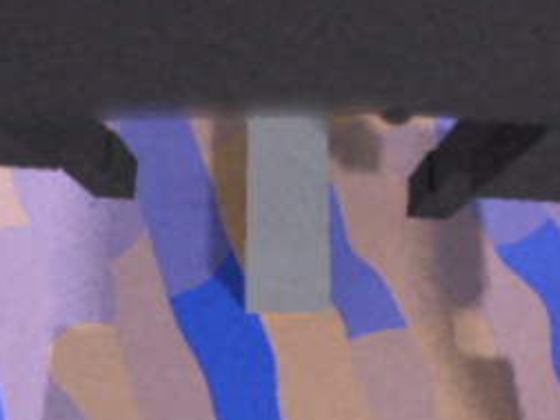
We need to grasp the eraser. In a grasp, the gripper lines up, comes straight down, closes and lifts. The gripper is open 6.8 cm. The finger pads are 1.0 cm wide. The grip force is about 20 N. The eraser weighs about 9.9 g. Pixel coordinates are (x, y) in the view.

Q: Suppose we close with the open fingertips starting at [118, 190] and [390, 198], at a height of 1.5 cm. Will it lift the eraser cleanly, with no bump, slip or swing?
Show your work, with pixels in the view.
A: Way in: clear.
Between the pads: nothing. They close 0.3 cm short of it.
Answer: No.
